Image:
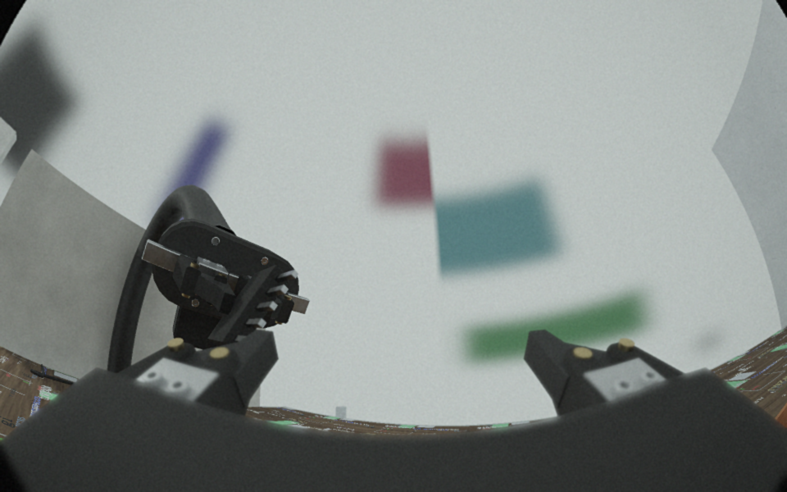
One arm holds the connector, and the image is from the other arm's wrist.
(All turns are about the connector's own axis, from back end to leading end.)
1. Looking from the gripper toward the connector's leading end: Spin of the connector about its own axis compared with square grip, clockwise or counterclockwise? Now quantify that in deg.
counterclockwise, 25°

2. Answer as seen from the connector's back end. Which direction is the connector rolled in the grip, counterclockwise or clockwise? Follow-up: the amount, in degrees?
counterclockwise, 25°

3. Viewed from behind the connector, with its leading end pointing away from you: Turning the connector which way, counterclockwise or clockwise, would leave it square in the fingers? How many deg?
clockwise, 25°
